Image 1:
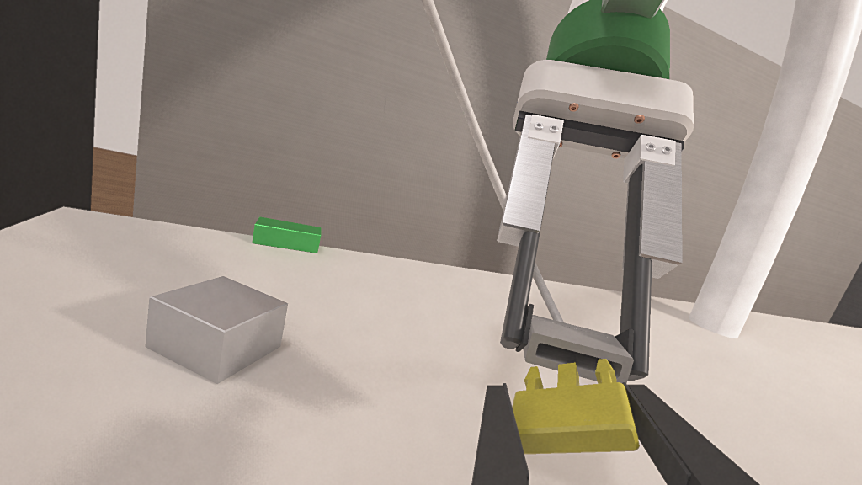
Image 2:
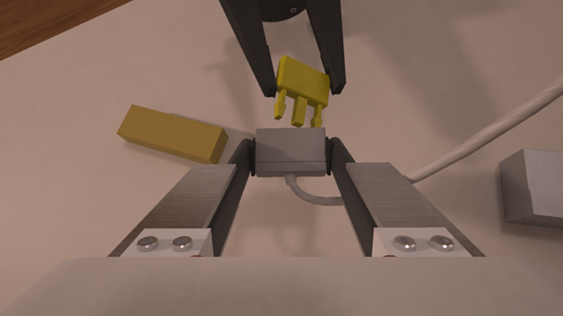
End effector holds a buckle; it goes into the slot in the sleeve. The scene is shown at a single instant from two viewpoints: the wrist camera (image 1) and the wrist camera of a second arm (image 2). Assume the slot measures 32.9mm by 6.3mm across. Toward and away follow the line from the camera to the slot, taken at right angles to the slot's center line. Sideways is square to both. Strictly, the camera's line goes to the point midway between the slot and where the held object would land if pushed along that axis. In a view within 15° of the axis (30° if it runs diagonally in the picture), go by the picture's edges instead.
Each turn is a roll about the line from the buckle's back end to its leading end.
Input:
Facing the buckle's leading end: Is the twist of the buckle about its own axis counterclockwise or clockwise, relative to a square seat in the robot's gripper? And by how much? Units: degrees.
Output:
clockwise, 16°
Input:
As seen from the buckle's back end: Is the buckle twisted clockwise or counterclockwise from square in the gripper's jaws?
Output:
counterclockwise
